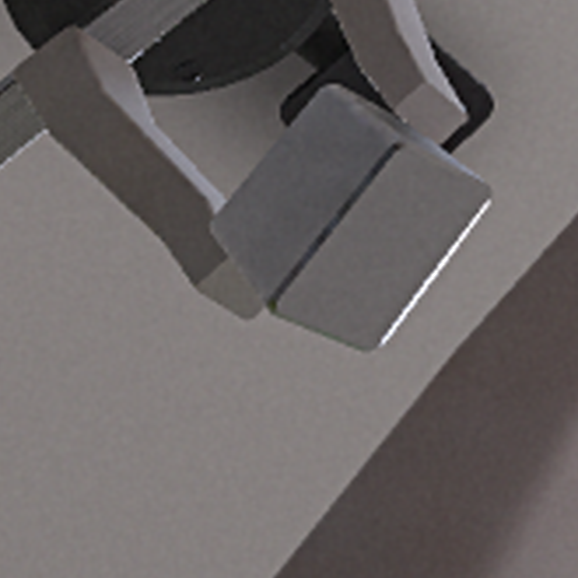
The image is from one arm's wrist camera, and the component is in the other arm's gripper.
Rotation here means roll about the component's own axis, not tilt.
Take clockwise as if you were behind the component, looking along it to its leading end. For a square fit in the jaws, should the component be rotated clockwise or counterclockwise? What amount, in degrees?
counterclockwise, 9°
